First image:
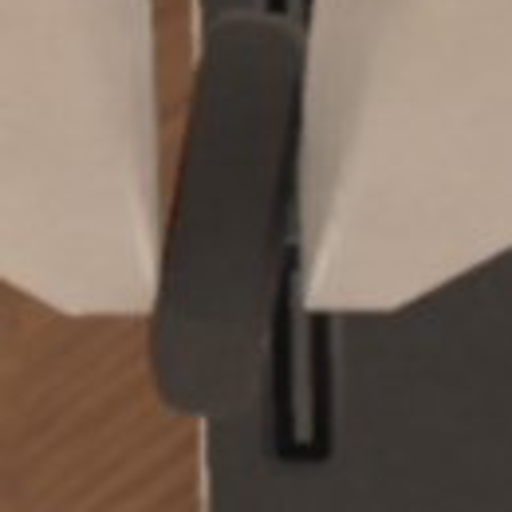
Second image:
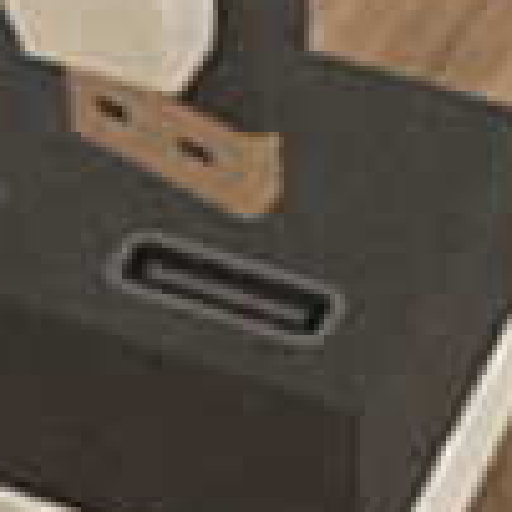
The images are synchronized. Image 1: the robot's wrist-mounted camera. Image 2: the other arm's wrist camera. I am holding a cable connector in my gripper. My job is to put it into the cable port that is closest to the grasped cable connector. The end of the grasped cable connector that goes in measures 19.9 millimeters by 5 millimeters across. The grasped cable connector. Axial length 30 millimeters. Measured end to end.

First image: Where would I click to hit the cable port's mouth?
(301, 353)
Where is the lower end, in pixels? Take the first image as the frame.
(231, 286)
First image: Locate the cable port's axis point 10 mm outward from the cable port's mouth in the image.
(307, 328)
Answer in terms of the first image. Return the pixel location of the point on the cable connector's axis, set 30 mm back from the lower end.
(230, 172)
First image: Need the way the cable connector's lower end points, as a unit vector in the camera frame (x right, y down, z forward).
[0.02, 0.02, 1.00]
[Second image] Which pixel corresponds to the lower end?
(175, 158)
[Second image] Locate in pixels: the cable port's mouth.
(225, 287)
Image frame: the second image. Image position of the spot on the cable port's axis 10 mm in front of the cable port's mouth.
(220, 213)
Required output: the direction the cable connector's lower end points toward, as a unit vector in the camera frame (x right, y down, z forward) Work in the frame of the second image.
[-0.02, 0.71, 0.70]
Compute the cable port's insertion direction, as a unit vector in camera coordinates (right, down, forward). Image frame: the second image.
[-0.01, 0.72, 0.69]
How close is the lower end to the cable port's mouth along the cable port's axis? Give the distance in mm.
23.2 mm
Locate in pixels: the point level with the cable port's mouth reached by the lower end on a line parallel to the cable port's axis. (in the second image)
(190, 337)
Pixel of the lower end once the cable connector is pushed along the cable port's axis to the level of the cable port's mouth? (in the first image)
(228, 351)
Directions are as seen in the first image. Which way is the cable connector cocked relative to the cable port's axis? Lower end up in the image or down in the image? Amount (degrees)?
up, 1°
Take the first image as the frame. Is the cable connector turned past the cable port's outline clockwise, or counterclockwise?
clockwise
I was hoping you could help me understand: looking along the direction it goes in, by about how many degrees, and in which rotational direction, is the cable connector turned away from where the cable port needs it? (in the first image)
11° clockwise
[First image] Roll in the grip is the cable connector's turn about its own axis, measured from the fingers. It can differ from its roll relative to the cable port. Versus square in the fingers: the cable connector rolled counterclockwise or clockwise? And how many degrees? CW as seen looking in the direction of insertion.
clockwise, 11°
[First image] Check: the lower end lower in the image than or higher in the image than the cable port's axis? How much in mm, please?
higher, 0.2 mm
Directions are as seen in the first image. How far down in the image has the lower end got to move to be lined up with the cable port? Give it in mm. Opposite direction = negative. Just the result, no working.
0.2
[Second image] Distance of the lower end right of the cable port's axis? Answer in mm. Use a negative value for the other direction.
-3.5
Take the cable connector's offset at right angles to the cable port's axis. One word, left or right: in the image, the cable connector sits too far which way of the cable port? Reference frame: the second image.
left
